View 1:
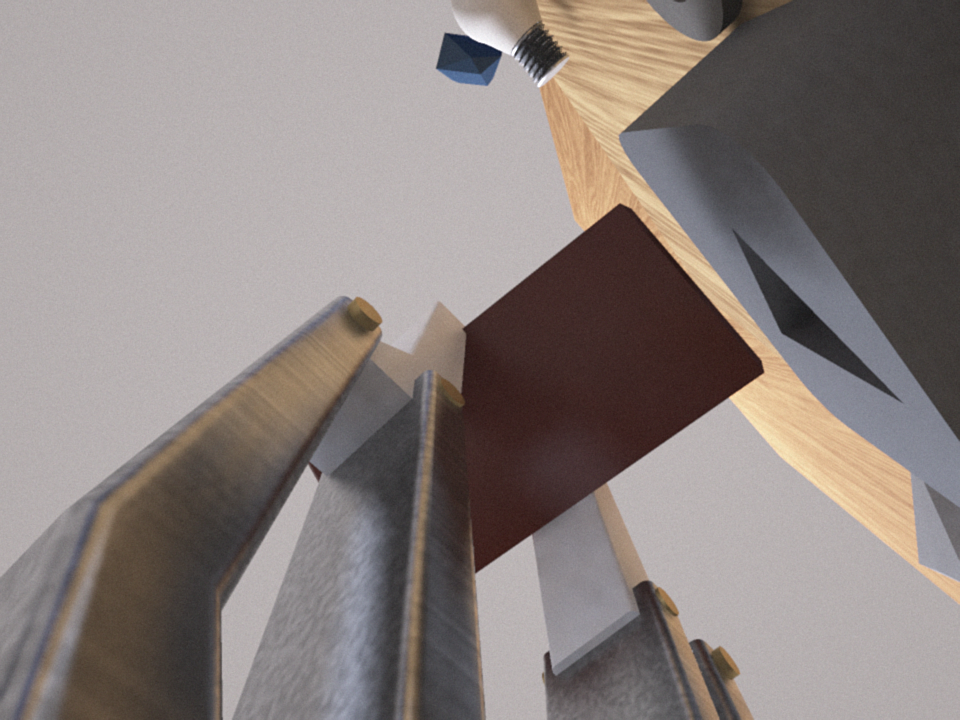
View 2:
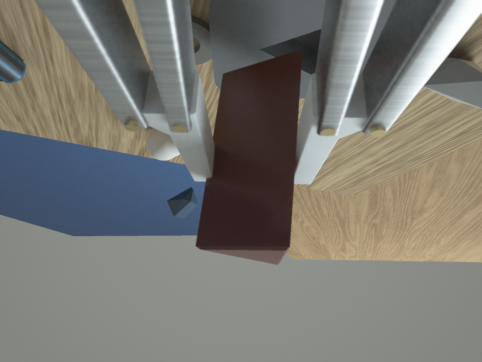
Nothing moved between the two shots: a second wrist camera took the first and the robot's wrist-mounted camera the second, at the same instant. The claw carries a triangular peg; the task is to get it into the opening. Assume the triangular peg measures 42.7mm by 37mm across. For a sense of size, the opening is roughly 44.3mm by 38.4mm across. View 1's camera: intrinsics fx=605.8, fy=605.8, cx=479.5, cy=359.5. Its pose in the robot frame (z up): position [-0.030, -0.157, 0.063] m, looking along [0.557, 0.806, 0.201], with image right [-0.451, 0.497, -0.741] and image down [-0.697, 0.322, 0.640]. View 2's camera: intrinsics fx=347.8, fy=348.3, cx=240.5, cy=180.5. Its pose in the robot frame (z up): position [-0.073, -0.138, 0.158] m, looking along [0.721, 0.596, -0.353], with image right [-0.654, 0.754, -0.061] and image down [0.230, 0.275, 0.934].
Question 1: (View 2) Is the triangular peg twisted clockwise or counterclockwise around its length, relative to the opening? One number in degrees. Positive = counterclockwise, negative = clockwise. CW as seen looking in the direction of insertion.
2

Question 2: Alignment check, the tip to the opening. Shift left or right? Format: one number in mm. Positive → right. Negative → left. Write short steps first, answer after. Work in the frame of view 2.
Tip at (271, 75), opening at (310, 52)
Gap along the axis ≈ 13.0 mm
Pushed straight in, it lands at (272, 54)
Its miss has a component of 37.4 px left
Scale that way ≈ 1.98 px/mm
Offset = 37.4 / 1.98 = 18.9 mm
Answer: 18.9

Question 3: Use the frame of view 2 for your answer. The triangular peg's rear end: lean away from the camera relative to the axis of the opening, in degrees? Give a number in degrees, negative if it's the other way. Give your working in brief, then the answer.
If it were straight, the triangular peg would be seen about 52° from end-on
It's seen about 52° from end-on
Its rear end leans 52 - 52 = 0°
Answer: 0
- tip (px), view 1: (692, 293)
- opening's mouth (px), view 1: (800, 320)
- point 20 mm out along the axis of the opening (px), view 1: (721, 381)
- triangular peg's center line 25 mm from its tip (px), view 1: (595, 365)
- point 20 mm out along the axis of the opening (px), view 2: (310, 85)
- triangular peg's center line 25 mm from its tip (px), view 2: (267, 118)
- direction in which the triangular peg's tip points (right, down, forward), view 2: [0.11, -0.93, 0.35]
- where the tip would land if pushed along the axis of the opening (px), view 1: (744, 251)

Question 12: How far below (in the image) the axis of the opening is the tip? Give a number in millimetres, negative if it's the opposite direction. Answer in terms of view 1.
-18.0
